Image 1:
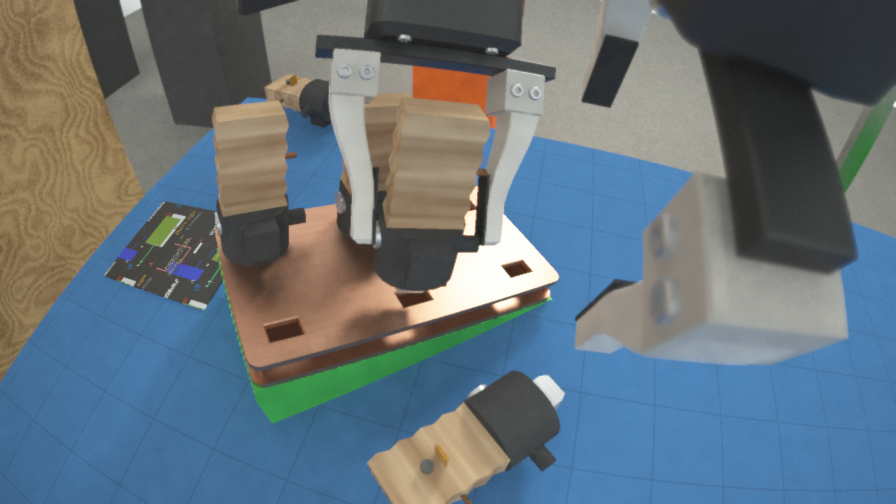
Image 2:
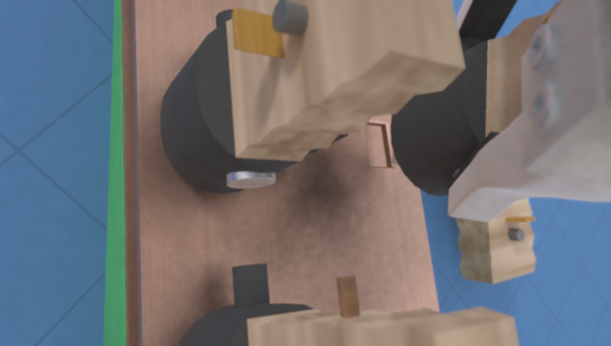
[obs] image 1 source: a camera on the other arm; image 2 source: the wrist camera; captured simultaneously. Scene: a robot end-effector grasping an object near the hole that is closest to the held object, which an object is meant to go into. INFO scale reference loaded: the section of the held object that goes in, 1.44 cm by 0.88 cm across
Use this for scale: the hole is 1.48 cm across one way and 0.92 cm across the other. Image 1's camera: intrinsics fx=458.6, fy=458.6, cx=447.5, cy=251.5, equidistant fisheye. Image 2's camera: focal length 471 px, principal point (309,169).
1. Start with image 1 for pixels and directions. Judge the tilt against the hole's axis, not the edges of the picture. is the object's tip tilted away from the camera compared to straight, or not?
no

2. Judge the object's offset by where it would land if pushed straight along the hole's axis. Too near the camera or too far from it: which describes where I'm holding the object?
Too near the camera.

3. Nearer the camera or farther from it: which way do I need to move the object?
Farther from it.

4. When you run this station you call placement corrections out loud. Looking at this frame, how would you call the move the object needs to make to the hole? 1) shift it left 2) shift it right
2

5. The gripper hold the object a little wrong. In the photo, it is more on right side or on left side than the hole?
Left side

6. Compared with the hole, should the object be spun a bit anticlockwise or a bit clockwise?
anticlockwise
